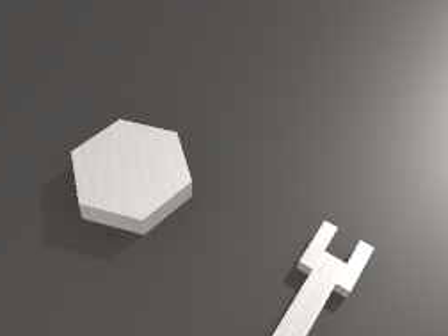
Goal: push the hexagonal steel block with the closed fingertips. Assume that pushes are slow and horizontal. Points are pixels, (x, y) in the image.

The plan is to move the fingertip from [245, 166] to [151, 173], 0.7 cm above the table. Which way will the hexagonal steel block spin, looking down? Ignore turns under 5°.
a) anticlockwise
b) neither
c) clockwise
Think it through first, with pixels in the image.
In the image, it goes mostly left.
The center of mass is at [131, 174].
The push's line passes through the center of mass.
Pushing left, through the center of mass, slides it with almost no turn.
Answer: b
